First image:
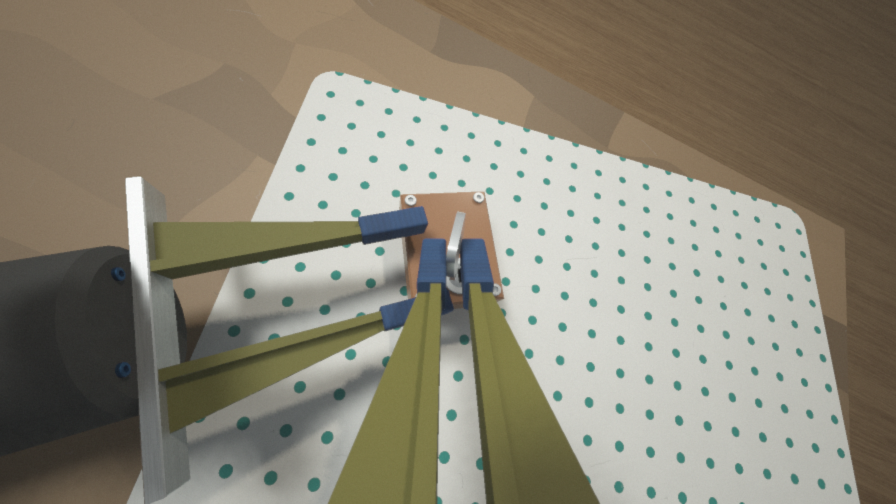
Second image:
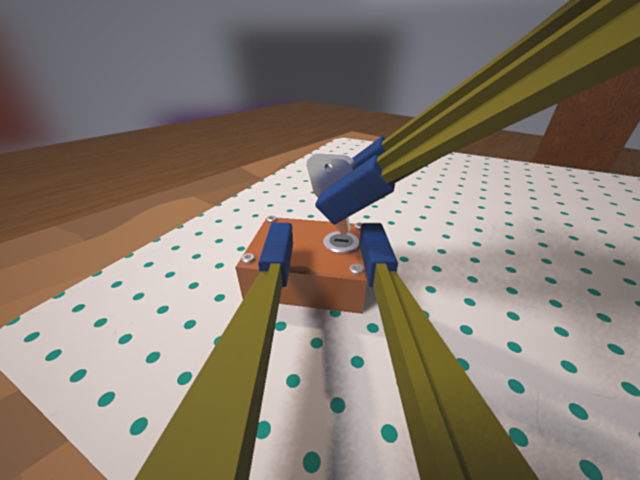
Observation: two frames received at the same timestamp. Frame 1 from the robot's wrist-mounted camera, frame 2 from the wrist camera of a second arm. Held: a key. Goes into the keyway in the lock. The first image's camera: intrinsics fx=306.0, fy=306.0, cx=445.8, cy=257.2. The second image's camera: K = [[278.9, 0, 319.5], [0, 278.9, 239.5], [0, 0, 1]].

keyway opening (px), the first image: (460, 275)
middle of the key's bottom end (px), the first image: (454, 275)
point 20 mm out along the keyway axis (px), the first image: (469, 266)
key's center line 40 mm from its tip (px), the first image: (456, 237)
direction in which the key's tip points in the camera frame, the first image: [0.00, 0.43, 0.90]
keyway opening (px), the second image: (341, 240)
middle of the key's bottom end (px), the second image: (343, 233)
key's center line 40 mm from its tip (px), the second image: (330, 166)
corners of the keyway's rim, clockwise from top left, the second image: (334, 238), (348, 239), (348, 242), (333, 241)
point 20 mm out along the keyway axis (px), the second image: (342, 209)
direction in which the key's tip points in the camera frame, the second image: [0.20, 0.73, 0.65]
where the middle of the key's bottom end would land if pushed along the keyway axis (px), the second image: (343, 246)
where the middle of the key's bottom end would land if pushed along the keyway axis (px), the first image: (450, 279)
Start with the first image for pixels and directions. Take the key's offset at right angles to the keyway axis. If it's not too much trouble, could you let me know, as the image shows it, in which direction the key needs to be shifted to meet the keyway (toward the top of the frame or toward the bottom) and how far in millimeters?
Toward the top of the frame, 2.3 mm
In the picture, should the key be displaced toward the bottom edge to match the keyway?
No
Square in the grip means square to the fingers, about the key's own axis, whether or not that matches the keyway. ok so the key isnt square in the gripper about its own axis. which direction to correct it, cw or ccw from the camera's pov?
ccw
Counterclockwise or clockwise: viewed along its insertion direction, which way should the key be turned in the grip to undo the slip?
It should be turned counterclockwise in the grip.
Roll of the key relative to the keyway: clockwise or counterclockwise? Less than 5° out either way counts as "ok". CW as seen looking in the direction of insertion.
clockwise
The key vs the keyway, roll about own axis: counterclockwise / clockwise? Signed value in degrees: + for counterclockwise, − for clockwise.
-21
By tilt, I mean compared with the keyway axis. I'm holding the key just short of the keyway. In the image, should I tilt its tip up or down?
Up
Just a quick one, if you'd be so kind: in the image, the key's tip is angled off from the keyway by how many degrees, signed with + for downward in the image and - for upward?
+9°
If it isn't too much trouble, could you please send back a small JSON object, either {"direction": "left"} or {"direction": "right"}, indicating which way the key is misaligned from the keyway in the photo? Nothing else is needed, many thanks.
{"direction": "left"}
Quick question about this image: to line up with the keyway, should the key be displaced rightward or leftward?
It should be displaced rightward.
